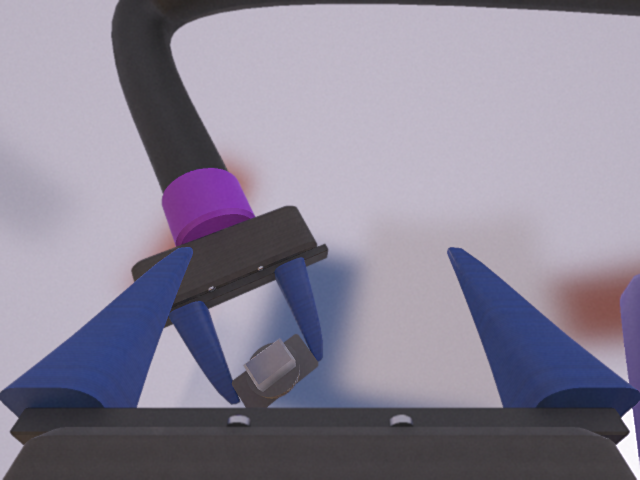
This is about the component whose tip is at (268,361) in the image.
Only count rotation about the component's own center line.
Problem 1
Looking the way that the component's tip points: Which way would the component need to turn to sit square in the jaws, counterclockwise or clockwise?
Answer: Counterclockwise

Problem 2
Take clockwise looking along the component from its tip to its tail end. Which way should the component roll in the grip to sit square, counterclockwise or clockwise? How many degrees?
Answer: 11 degrees clockwise
